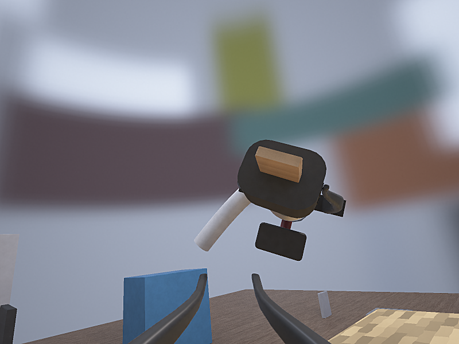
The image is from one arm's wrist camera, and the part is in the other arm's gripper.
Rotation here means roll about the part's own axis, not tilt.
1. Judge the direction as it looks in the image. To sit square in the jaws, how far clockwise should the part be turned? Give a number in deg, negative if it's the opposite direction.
-5
